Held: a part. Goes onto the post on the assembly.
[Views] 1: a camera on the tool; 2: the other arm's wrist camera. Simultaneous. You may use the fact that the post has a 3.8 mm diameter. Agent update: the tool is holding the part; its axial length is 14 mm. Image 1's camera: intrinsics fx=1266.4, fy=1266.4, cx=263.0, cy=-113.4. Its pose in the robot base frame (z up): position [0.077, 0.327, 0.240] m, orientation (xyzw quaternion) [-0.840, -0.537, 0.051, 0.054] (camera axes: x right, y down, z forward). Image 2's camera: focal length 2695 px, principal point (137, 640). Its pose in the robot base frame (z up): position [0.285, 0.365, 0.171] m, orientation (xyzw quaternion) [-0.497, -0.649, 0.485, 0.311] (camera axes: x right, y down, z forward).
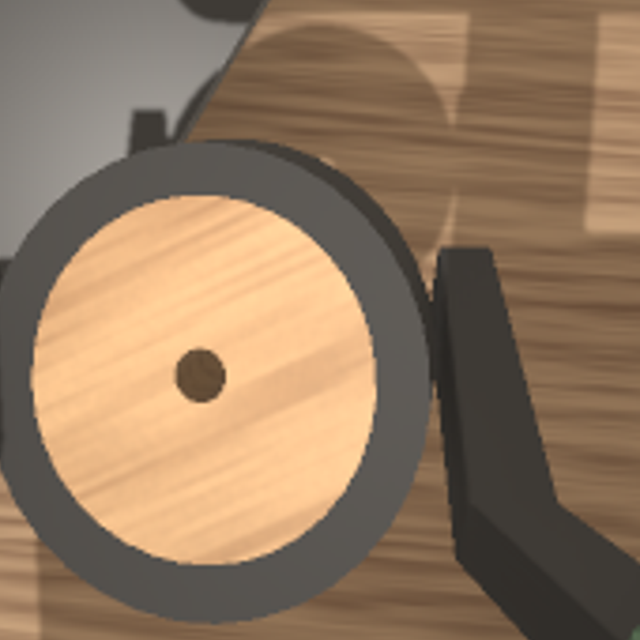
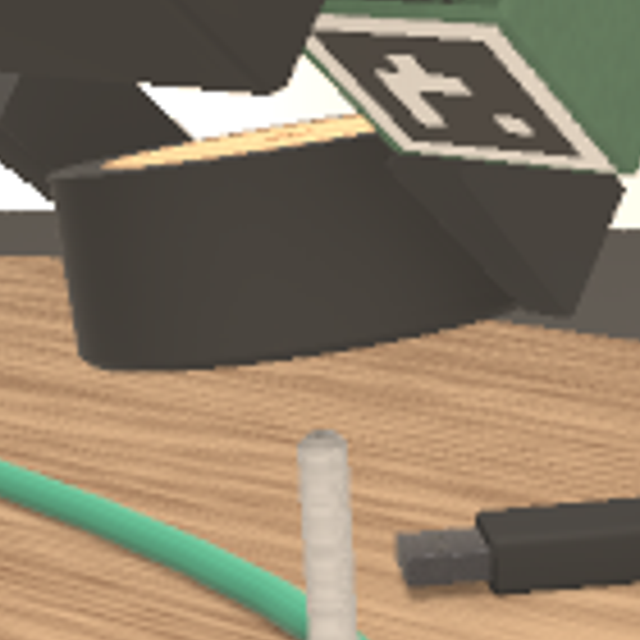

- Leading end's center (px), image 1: (234, 342)
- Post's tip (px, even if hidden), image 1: (240, 324)
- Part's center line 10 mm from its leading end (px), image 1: (211, 365)
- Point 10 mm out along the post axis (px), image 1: (234, 346)
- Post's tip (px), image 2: (321, 433)
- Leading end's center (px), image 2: (314, 326)
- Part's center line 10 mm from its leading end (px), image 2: (294, 192)
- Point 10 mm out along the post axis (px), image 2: (314, 303)
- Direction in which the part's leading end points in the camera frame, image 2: [0.16, 0.96, 0.22]
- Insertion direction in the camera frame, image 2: [0.08, 0.94, 0.34]
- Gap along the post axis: 8.3 mm
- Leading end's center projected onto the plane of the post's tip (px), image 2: (320, 433)
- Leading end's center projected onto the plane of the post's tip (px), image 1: (239, 324)
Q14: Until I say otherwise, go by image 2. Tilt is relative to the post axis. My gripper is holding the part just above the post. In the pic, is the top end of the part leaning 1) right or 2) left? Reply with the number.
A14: 2
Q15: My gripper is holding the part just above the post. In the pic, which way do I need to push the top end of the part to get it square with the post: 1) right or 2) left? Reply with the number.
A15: 1
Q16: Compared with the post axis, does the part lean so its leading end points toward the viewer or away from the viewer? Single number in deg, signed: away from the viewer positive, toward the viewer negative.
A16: -6
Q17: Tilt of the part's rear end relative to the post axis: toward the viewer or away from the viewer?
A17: Away
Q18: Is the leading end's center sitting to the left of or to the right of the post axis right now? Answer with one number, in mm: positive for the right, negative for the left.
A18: -0.1
